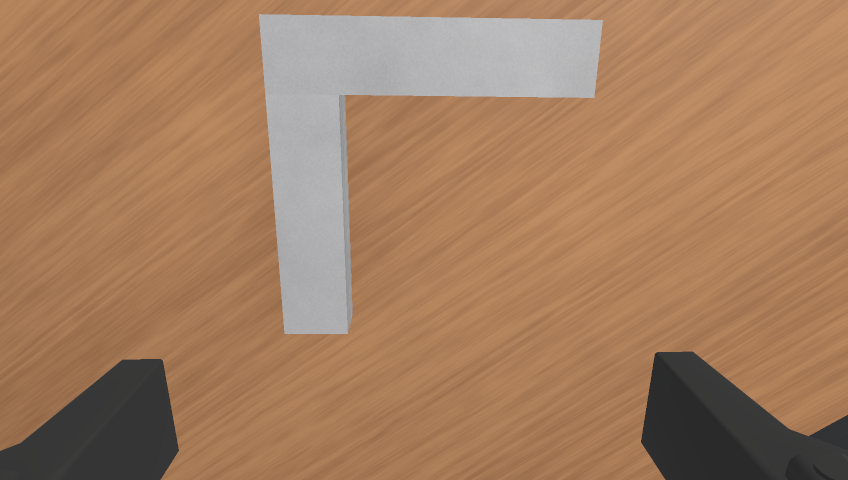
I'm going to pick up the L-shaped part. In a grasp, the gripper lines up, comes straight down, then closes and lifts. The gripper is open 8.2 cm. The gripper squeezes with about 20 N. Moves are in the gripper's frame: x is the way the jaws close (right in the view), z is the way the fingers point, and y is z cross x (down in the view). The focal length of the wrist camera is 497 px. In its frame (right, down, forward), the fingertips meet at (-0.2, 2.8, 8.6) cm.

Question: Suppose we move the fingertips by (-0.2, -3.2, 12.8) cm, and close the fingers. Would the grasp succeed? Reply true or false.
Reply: false
